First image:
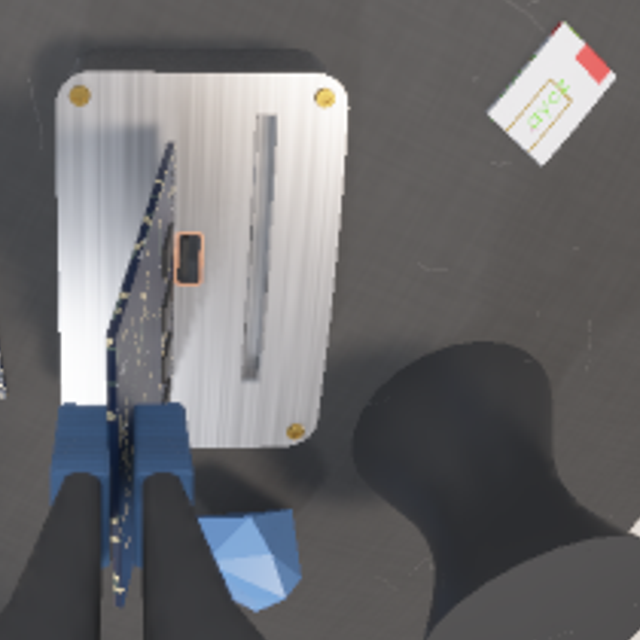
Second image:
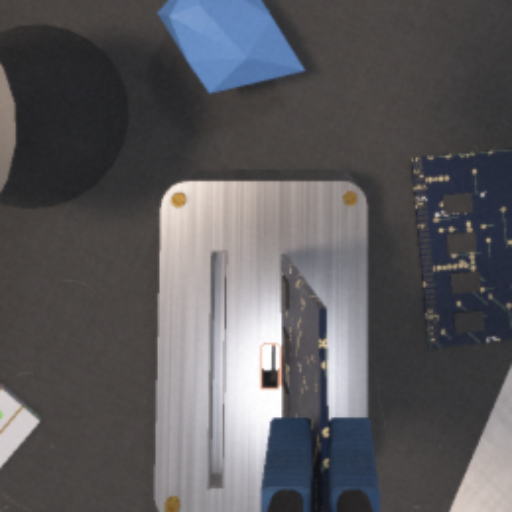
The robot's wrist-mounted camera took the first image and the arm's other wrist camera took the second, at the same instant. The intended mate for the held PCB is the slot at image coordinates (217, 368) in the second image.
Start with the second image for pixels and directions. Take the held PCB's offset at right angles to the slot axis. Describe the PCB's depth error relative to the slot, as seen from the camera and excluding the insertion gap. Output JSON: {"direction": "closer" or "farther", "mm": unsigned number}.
{"direction": "closer", "mm": 3.4}
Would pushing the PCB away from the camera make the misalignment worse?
No
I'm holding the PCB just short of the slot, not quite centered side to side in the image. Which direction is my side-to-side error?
Rightward.
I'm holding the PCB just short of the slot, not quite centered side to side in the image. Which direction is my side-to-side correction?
Leftward.
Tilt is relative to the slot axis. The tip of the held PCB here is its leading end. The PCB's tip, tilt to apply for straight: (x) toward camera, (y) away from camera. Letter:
x
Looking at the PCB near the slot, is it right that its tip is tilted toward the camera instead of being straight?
No
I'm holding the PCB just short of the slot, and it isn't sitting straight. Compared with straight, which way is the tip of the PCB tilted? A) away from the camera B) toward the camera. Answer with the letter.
A
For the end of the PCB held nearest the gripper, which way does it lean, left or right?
right
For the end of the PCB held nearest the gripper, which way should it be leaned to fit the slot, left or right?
left
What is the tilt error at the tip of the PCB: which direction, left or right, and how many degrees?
Left, 6°
